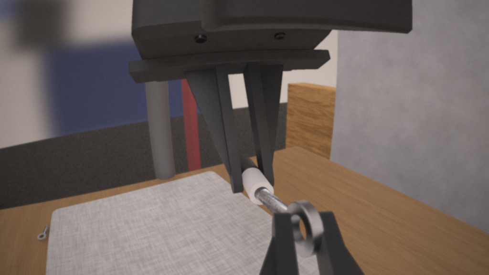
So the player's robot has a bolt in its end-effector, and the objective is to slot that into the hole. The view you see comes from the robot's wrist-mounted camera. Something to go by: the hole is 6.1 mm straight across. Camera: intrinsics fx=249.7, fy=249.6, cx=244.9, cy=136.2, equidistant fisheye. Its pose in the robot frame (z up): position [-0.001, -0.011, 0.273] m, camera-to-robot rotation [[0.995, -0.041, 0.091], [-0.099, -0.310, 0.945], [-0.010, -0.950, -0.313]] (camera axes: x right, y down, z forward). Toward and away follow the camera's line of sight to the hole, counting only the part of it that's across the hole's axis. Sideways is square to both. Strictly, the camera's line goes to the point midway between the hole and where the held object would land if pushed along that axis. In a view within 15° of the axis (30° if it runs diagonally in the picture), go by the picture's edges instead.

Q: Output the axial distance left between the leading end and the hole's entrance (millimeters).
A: 8
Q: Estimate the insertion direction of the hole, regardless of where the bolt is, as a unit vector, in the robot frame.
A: [-0.12, 0.99, -0.08]
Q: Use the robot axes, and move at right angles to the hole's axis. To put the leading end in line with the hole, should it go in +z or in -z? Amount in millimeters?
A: 4 mm -z
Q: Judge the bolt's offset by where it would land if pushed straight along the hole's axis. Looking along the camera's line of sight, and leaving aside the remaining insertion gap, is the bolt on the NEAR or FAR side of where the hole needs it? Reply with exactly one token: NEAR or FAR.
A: NEAR
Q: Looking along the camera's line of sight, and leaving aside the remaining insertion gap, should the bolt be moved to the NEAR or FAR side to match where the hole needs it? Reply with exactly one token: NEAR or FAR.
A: FAR
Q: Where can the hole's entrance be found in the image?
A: (261, 193)
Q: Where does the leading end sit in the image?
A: (263, 194)
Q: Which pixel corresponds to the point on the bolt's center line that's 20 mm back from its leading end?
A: (289, 217)
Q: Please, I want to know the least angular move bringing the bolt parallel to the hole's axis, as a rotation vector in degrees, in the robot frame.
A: [5, 0, -7]
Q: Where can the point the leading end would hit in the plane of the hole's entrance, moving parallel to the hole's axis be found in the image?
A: (257, 185)
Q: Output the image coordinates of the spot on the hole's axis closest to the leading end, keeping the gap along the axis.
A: (267, 203)
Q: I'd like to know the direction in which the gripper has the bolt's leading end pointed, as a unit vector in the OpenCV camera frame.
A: [-0.32, -0.13, 0.94]
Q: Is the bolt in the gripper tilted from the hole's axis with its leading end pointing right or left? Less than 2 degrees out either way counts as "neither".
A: Left
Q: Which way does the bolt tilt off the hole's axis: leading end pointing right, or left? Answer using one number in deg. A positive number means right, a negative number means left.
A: -8
